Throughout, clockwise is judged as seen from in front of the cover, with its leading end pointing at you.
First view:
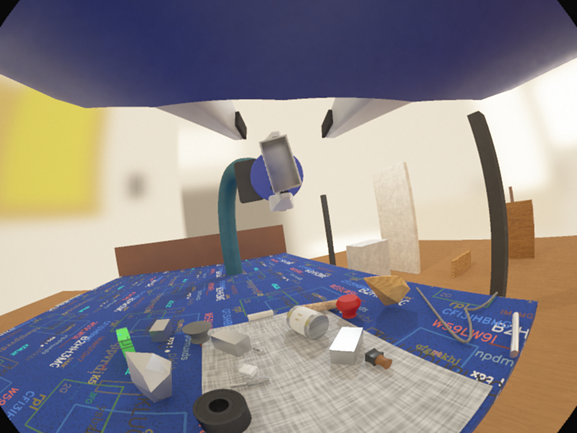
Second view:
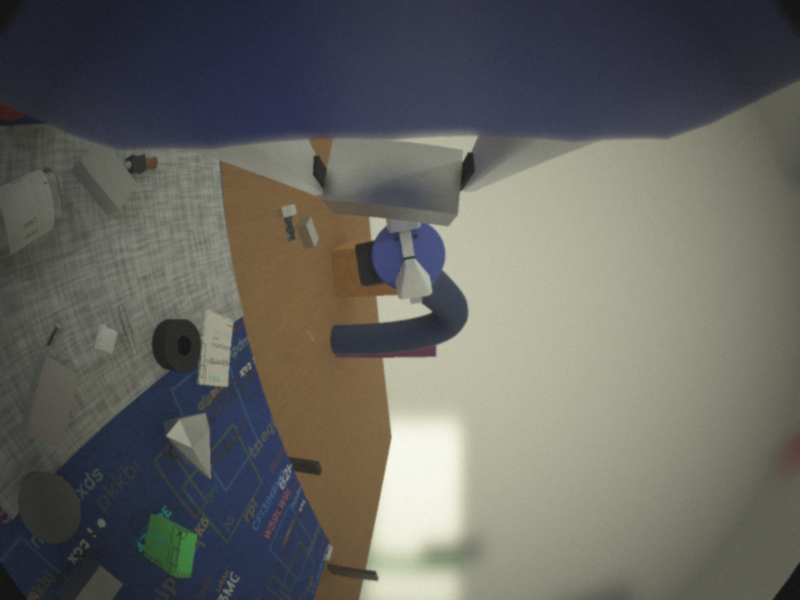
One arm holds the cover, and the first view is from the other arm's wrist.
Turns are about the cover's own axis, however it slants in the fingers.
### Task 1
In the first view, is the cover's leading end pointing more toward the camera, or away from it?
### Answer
Toward

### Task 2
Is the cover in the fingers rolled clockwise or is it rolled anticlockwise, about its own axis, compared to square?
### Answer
Anticlockwise
